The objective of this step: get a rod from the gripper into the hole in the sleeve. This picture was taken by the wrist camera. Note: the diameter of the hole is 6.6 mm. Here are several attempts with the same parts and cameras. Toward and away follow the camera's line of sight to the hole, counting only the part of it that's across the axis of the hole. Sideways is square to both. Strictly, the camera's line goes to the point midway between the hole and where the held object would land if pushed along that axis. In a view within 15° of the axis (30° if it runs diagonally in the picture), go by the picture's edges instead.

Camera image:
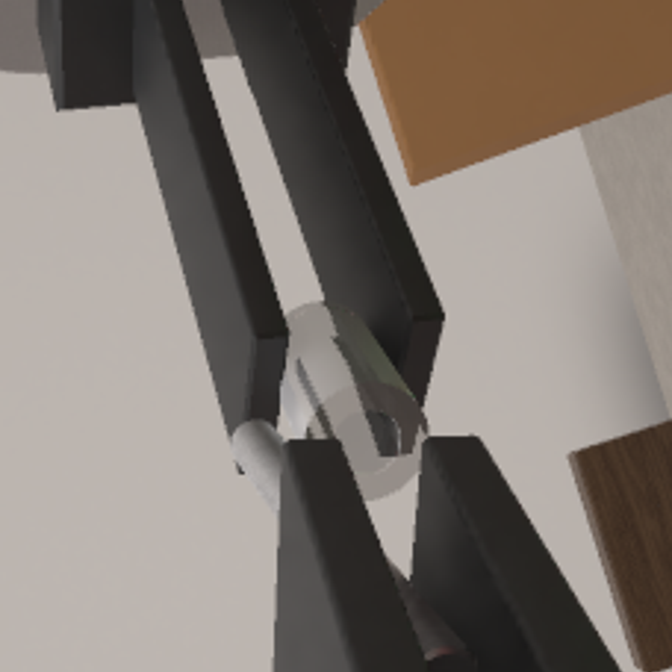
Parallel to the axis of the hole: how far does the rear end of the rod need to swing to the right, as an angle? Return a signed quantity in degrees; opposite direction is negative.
-6.0

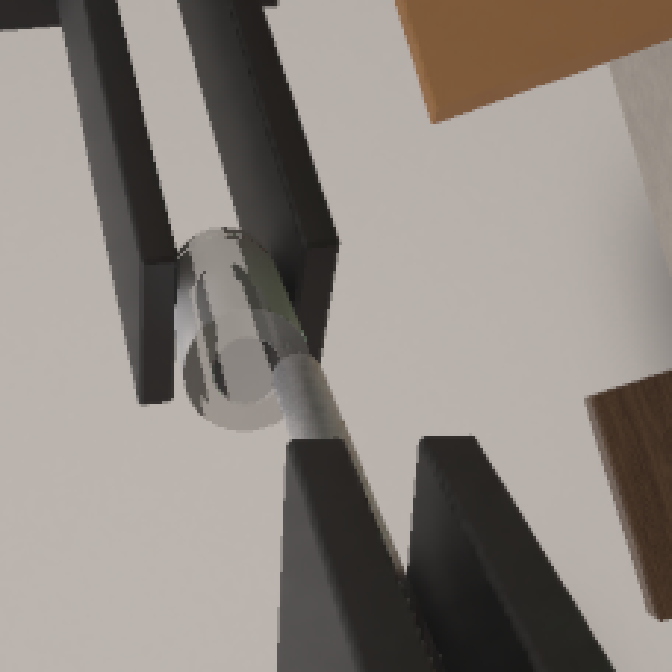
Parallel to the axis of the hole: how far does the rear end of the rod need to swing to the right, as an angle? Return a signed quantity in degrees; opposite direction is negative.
0.1

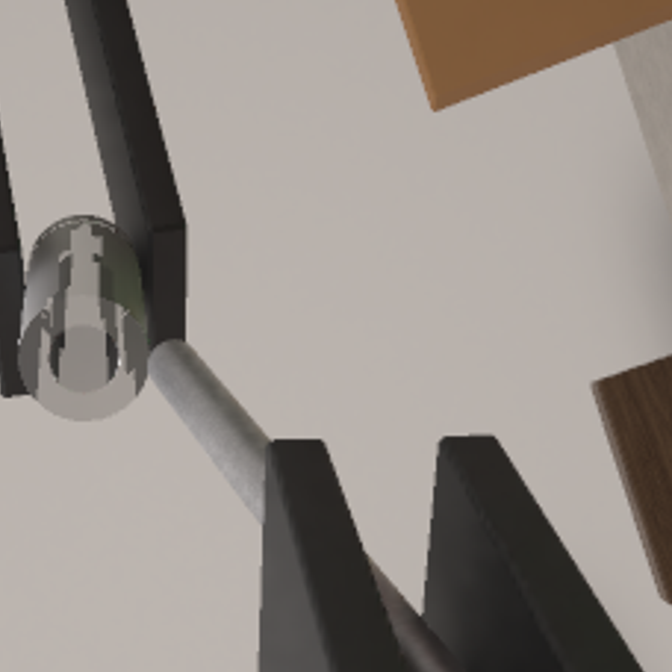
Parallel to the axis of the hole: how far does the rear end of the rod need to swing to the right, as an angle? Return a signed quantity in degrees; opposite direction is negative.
-14.0

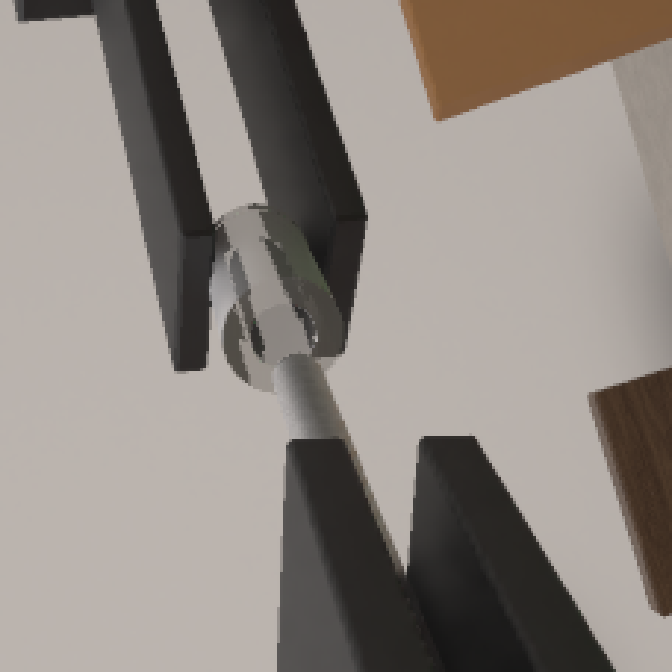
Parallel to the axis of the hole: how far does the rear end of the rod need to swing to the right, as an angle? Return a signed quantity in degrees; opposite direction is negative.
0.0
